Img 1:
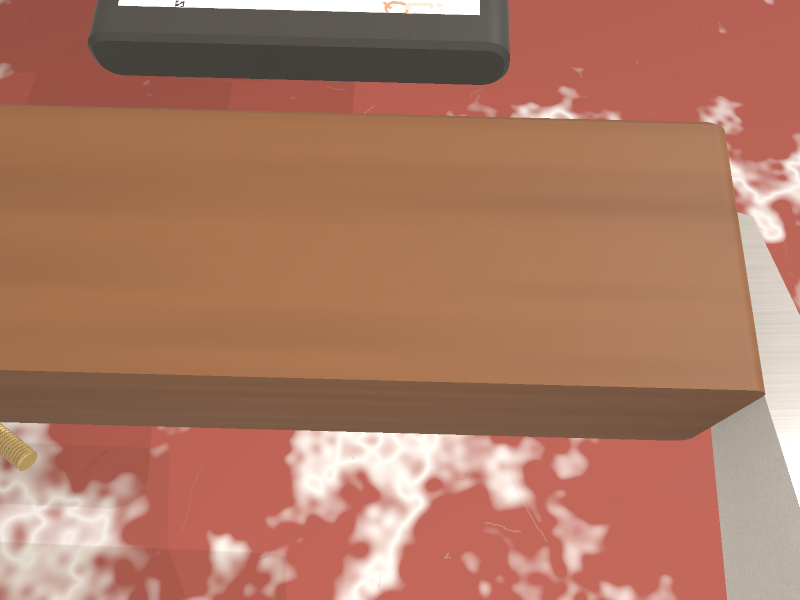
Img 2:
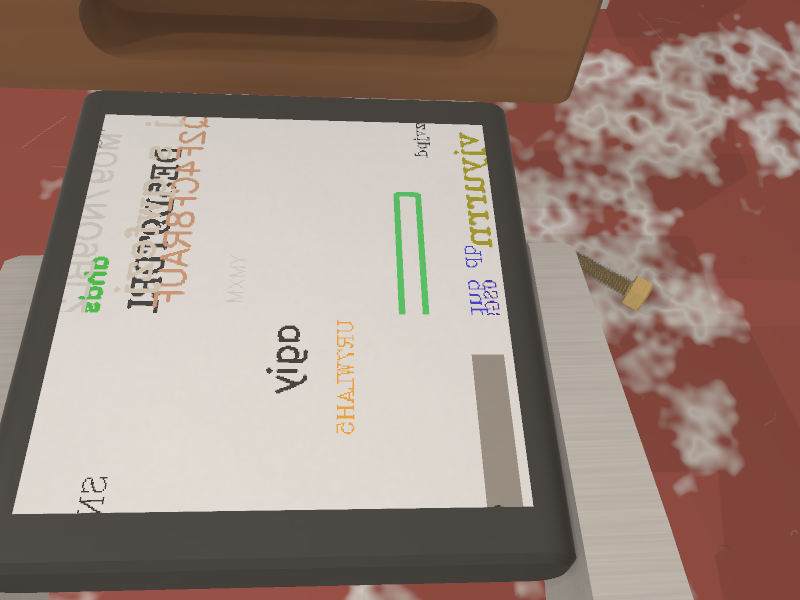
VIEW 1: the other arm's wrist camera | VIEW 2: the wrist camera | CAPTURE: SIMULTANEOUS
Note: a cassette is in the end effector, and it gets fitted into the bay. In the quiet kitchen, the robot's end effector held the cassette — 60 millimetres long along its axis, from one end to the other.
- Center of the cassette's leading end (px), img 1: (299, 63)
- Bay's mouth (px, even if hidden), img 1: (298, 157)
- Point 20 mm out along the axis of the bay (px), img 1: (309, 27)
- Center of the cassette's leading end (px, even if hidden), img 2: (300, 116)
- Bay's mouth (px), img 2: (294, 31)
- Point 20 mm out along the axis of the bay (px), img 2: (289, 133)
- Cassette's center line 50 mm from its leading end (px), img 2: (284, 477)
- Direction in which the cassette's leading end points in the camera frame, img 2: [-0.04, -0.84, 0.54]
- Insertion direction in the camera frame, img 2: [-0.04, -0.84, 0.54]
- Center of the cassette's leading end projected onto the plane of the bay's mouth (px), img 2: (302, 40)
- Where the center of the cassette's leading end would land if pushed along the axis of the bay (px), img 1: (290, 163)
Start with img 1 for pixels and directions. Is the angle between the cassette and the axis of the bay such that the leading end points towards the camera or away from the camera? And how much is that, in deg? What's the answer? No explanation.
0 degrees
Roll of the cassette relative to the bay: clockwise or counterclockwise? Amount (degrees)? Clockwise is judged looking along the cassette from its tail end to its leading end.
0 degrees
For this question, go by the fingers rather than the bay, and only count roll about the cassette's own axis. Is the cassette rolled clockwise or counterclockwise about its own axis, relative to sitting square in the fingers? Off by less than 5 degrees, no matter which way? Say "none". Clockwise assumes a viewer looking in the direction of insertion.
none
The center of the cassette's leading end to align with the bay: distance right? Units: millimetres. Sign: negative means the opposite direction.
0.9
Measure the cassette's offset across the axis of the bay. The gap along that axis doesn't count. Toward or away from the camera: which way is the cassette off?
Away from the camera
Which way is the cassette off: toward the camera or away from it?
Away from the camera, 1.7 mm.
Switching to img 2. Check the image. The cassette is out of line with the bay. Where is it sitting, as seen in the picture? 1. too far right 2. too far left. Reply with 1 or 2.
1
